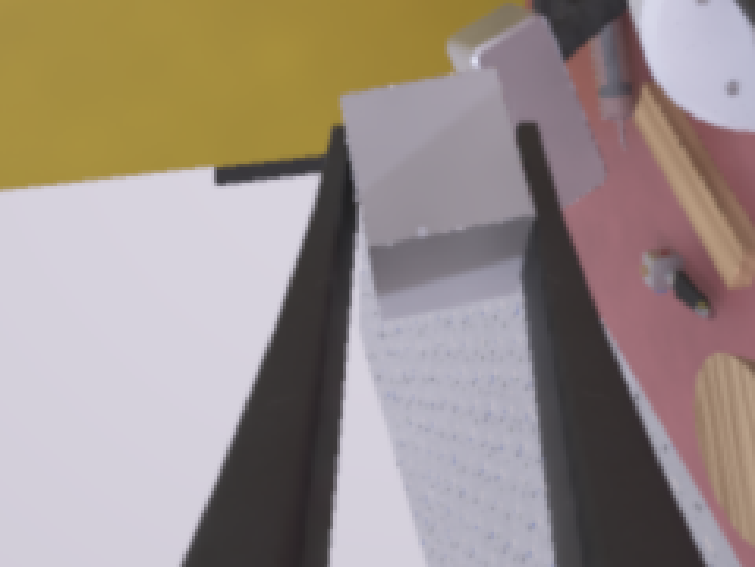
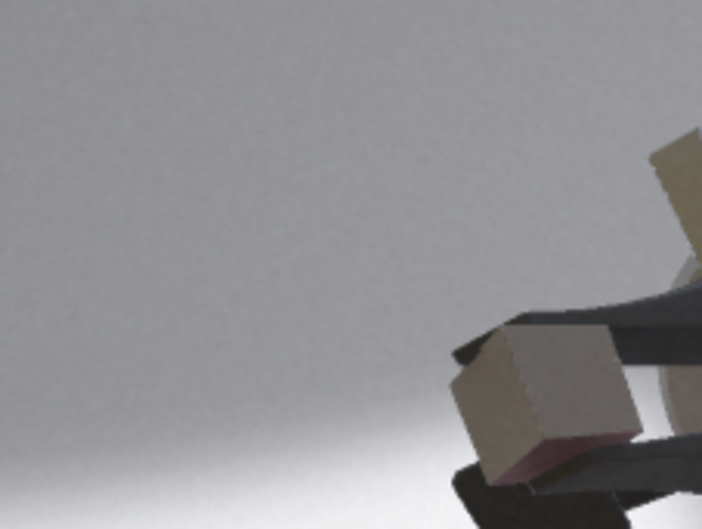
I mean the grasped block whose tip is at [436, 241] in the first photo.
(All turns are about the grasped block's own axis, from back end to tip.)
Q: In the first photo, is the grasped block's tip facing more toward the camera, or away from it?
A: Away
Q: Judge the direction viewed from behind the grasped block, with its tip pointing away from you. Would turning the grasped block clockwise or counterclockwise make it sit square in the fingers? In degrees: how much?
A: 11° clockwise
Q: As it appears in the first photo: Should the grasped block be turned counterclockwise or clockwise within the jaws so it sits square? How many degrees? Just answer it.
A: 11° clockwise
